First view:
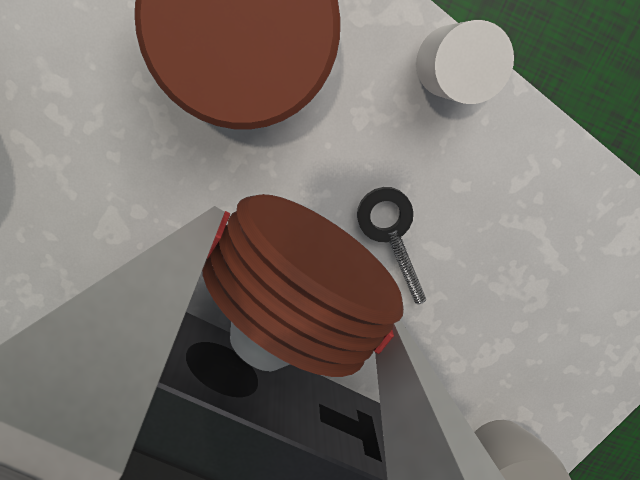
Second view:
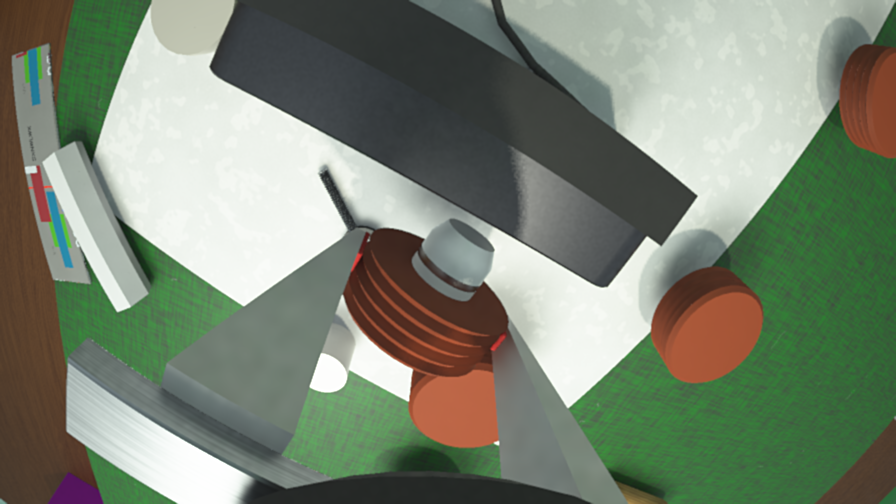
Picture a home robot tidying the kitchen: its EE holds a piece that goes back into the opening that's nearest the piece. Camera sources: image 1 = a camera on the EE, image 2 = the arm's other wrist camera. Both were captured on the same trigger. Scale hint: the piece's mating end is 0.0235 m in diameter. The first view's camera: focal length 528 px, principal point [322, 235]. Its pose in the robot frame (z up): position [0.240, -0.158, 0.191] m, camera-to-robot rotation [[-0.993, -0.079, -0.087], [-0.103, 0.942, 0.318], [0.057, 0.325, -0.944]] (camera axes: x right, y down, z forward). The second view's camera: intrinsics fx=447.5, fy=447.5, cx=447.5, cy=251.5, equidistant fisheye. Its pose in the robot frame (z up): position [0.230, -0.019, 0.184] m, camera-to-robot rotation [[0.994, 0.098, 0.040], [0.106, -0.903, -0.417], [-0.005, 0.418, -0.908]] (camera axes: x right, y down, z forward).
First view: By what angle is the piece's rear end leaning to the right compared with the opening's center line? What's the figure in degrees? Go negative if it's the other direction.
3

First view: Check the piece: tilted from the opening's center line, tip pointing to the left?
Yes

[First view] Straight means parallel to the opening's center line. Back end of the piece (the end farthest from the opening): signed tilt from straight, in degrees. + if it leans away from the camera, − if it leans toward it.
-3°
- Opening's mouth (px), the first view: [222, 368]
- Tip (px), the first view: [256, 349]
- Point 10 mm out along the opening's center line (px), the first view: [238, 342]
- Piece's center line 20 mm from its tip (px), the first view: [291, 299]
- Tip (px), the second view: [472, 234]
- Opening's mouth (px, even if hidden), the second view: [505, 215]
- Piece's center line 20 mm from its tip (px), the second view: [438, 282]
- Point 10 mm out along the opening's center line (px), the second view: [488, 240]
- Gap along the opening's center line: 10.9 mm
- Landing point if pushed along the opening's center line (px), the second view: [490, 207]
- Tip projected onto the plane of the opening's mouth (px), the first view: [239, 376]

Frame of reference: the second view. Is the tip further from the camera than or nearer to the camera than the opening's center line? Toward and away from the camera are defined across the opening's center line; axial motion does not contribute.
Nearer

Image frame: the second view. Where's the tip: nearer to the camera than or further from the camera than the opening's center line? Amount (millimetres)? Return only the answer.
1.9 mm nearer

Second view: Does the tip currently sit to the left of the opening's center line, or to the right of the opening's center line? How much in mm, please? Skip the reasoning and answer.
5.3 mm left

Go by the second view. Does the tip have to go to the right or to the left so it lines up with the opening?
Right
